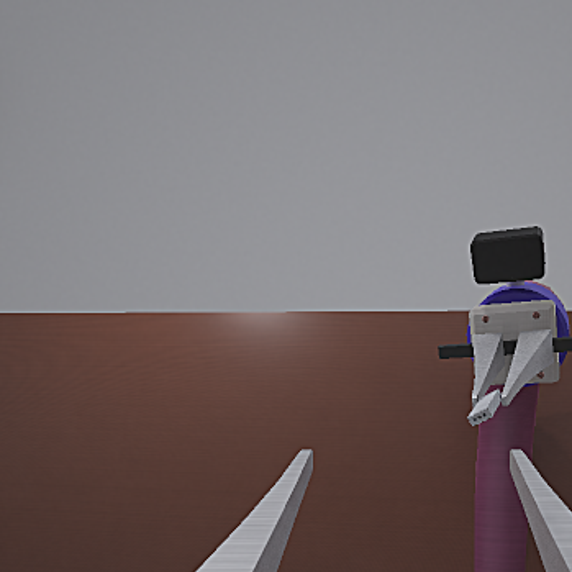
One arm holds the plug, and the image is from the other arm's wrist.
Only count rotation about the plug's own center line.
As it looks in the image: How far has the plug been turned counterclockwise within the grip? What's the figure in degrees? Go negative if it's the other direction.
26
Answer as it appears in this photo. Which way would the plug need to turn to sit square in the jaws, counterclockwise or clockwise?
Clockwise
